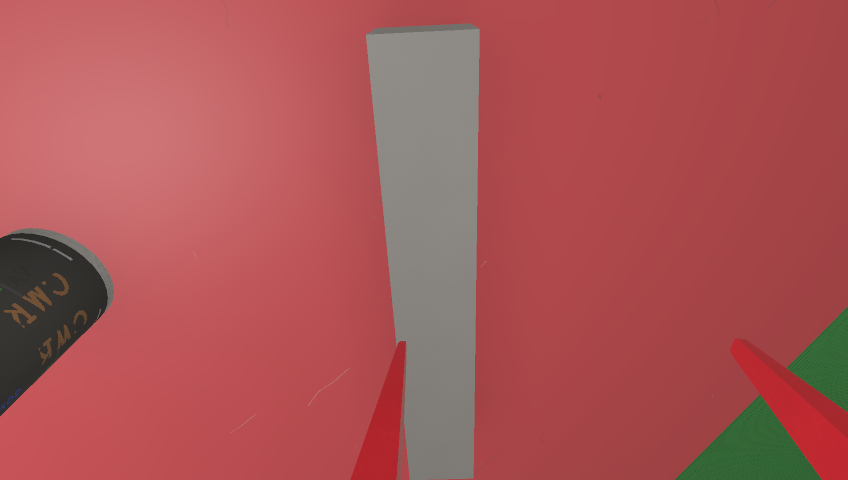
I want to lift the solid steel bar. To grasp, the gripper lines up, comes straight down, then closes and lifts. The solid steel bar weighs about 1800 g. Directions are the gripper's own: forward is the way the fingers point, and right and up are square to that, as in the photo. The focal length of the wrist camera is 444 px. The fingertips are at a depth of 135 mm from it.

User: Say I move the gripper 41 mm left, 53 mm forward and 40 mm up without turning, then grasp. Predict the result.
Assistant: It swings in the fingers, since they grip too far from its center of mass.

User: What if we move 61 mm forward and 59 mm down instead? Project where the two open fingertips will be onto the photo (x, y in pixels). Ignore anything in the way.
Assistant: [414, 352] and [617, 350]

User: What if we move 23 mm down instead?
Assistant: [408, 400] and [709, 398]
